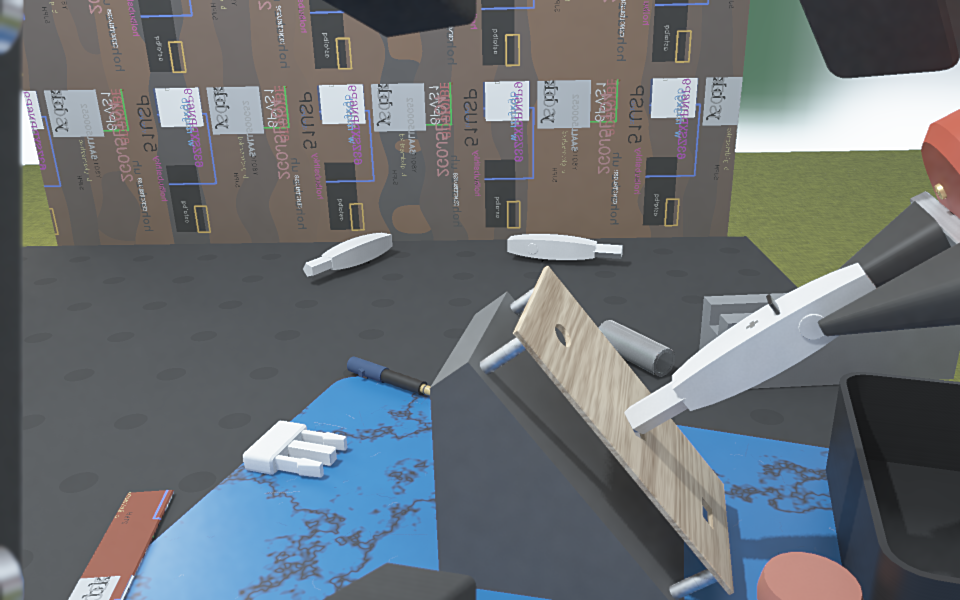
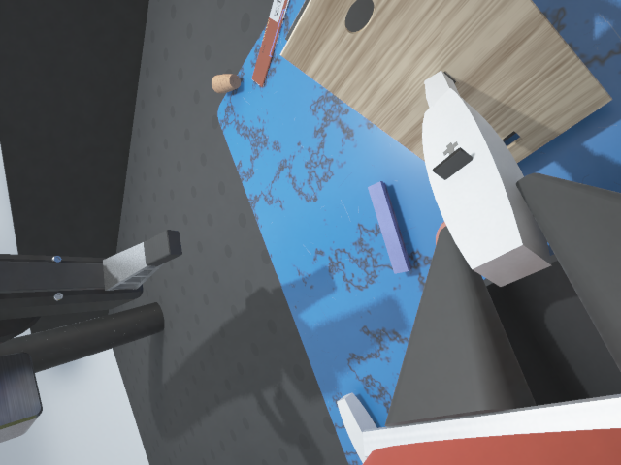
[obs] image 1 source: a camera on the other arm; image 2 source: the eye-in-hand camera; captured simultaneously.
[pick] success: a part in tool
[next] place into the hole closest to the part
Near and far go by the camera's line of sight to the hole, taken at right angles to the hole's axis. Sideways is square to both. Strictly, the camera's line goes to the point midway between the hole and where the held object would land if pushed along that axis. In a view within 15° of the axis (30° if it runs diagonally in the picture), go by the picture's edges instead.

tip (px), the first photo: (633, 421)
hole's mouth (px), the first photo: (636, 425)
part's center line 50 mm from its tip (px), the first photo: (758, 347)
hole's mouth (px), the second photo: (441, 88)
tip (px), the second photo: (437, 85)
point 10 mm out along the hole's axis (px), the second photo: (445, 99)
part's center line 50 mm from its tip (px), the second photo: (466, 157)
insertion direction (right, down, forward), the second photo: [0.10, -0.74, 0.66]
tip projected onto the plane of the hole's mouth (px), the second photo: (437, 84)
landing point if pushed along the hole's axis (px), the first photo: (632, 421)
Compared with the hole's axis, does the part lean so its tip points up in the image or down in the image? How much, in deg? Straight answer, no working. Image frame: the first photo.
down, 0.4°
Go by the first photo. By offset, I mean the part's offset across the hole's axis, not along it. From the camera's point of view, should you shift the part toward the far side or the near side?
The far side
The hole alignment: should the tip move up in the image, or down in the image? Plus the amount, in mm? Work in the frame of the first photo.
down, 2.0 mm
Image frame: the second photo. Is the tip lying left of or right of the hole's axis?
left
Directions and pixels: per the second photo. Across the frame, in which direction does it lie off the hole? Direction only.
left
